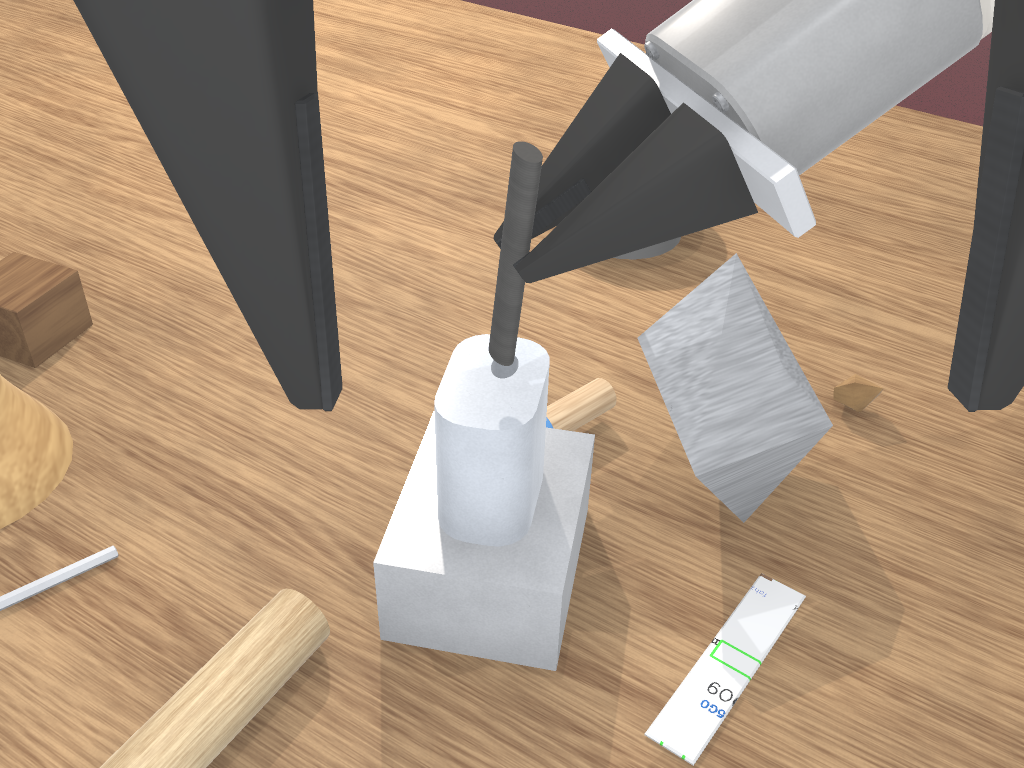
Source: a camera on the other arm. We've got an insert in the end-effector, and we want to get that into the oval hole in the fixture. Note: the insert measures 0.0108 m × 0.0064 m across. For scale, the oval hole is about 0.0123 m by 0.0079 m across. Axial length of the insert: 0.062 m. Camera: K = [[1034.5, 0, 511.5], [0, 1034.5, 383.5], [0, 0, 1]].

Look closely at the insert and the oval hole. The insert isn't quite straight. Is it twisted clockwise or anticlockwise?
anticlockwise
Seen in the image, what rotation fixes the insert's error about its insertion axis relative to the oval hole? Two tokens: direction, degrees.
clockwise 33
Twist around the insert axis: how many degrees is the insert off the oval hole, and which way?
33°, counterclockwise
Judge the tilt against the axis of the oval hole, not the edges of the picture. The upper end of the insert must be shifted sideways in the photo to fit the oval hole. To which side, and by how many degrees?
Left, 5°
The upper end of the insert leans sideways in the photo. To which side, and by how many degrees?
Right, 5°
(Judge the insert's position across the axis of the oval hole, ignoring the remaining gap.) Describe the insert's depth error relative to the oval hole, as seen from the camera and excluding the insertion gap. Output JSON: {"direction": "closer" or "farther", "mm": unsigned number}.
{"direction": "closer", "mm": 9.9}
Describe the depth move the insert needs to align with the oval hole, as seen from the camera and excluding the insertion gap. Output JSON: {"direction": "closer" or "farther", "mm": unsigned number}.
{"direction": "farther", "mm": 9.9}
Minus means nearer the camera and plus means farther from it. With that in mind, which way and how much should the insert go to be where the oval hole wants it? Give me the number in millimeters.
+9.9 mm
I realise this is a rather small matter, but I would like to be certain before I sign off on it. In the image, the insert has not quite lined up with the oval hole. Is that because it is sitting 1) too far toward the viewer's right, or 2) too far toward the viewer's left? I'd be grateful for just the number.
2
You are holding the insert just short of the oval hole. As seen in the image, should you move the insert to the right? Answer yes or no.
Yes
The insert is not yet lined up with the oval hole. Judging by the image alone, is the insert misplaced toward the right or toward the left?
Toward the left
